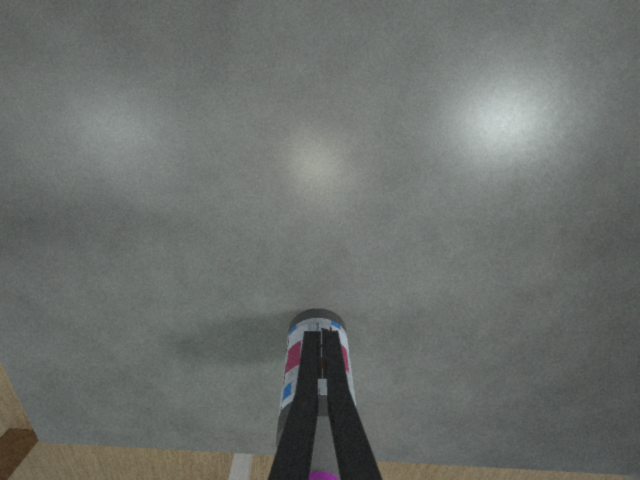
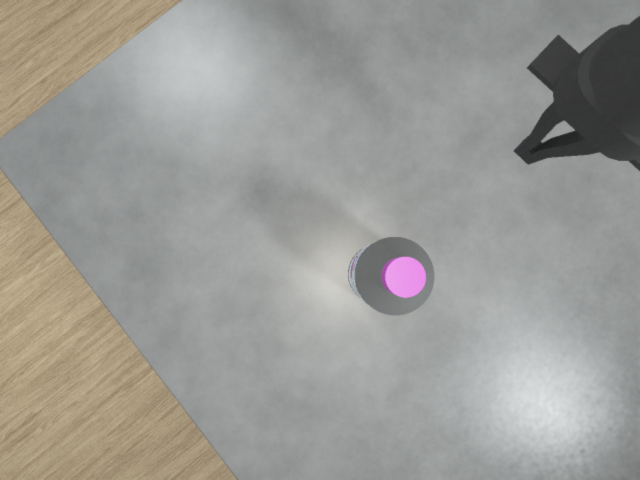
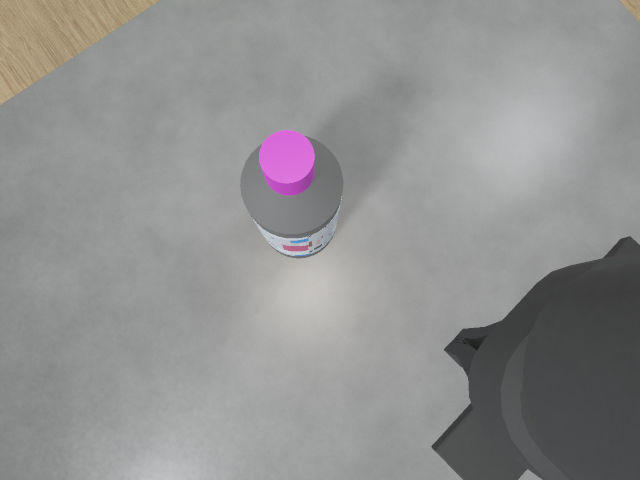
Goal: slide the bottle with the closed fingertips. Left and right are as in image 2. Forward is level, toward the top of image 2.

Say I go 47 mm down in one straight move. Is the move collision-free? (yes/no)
yes
